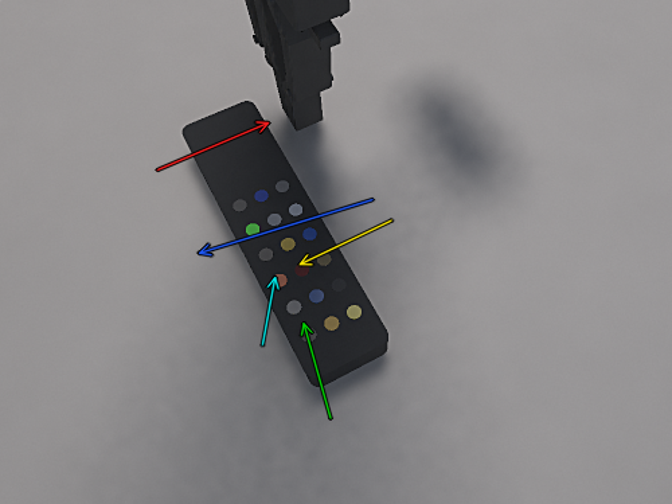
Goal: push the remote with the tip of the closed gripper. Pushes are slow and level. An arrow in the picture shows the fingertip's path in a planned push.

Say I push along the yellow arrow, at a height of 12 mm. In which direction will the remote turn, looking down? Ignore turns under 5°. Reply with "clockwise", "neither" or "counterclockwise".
clockwise
